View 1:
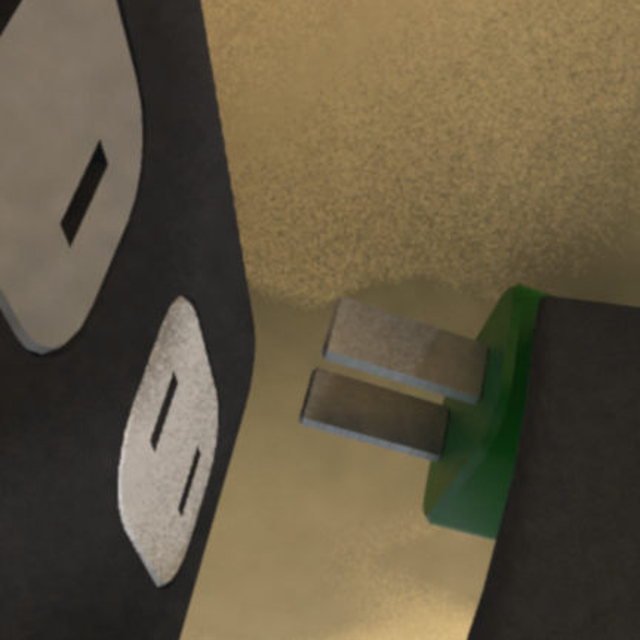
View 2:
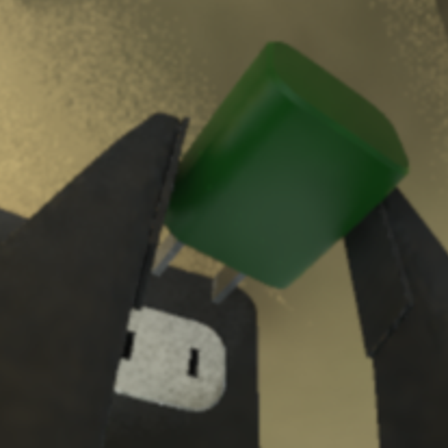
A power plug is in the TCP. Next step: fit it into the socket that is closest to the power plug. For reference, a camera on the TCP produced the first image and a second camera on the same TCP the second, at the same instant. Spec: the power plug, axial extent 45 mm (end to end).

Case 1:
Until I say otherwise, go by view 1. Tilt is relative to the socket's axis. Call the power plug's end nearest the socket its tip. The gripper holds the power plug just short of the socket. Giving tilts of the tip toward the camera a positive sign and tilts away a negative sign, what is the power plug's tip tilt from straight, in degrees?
+10°
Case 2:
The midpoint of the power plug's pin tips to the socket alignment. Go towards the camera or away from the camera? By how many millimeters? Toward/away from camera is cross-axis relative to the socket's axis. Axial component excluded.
towards, 7 mm
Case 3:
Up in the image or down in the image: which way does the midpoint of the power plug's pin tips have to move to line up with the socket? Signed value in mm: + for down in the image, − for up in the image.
10
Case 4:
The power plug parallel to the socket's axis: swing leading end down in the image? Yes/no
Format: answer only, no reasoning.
yes
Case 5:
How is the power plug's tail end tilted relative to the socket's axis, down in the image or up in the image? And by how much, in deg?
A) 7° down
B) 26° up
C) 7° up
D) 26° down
A
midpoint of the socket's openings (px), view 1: [177, 448]
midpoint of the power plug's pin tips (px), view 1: [316, 362]
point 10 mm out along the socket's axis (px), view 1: [294, 465]
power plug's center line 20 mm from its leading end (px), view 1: [508, 420]
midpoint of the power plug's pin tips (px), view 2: [186, 277]
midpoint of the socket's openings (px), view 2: [161, 354]
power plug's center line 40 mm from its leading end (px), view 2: [320, 125]
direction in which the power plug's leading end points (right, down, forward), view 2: [-0.59, 0.66, 0.45]
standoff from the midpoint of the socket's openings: 10 mm
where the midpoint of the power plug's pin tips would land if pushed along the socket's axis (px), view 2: [173, 307]
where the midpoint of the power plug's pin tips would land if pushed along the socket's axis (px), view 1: [214, 346]
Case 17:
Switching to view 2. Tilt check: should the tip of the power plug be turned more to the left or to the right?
right
